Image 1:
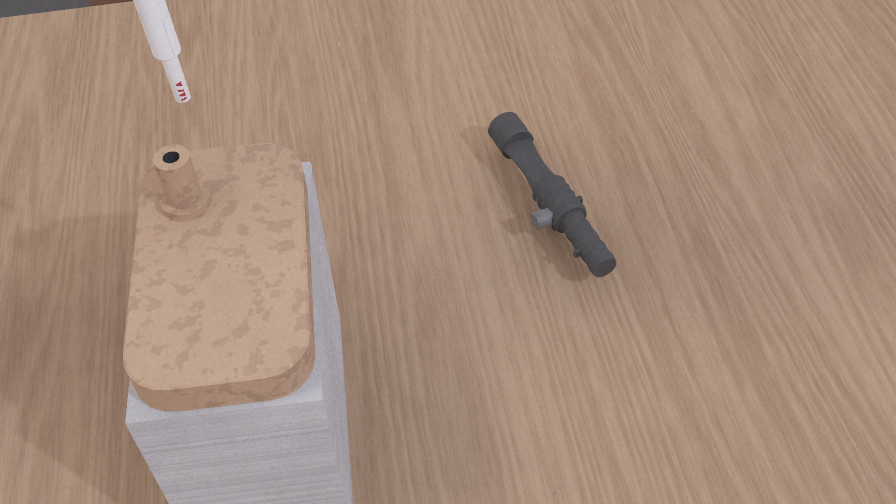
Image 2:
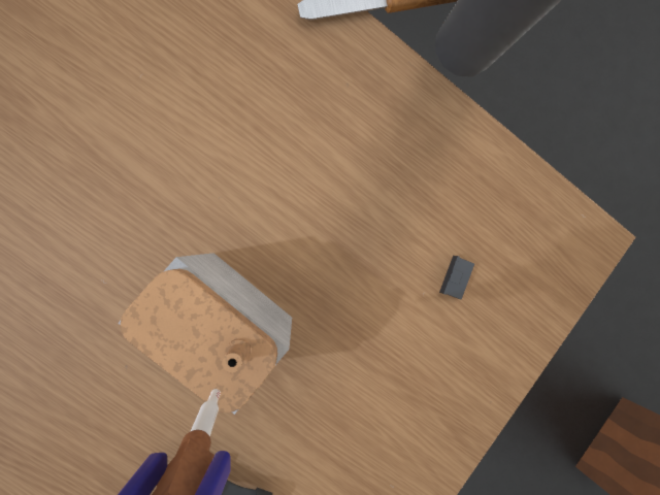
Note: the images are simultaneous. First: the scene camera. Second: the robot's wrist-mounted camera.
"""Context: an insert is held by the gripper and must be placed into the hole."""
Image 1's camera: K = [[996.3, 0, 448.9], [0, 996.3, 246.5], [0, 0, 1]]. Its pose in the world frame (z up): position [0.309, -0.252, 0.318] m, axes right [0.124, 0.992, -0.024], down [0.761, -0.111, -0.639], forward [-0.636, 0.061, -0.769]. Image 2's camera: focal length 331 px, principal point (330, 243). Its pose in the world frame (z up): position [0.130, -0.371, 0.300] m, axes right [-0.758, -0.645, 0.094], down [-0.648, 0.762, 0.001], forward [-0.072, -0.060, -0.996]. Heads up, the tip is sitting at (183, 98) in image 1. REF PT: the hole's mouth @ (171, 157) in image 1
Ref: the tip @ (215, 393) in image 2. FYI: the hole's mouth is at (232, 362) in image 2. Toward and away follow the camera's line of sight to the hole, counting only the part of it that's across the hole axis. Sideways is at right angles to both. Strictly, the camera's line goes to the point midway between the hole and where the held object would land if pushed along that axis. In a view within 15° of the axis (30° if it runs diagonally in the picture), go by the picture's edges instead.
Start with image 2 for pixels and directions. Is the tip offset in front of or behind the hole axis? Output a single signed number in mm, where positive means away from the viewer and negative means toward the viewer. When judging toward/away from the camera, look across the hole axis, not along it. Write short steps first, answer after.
Image 2: tip at (215, 393), hole at (232, 362)
Image 1: tip at (183, 98), hole at (171, 157)
Let g be the gap along the axis, d the offset away from image 2's camera, and s the offset to the right in image 2
s ≈ 0.1 mm
In image 2 it looks 13.6 mm out along the axis: 0.37 g + 0.93 d = 13.6
In image 1 it looks 13.1 mm out along the axis: 0.74 g - 0.05 d + 0.67 s = 13.1
Solving: g = 18.1 mm, d = 7.4 mm
So: 7.4
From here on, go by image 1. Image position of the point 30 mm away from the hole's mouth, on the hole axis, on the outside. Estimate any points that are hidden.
(140, 67)
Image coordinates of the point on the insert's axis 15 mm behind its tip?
(165, 48)
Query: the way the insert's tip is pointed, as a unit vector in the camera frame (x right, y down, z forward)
[0.08, 0.68, 0.73]
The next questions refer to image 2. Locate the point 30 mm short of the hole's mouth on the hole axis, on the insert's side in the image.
(217, 389)
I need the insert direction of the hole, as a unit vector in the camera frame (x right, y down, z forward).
[-0.09, 0.00, 1.00]
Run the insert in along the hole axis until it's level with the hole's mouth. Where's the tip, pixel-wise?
(225, 376)
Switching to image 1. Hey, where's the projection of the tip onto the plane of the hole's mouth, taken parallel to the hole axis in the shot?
(199, 150)
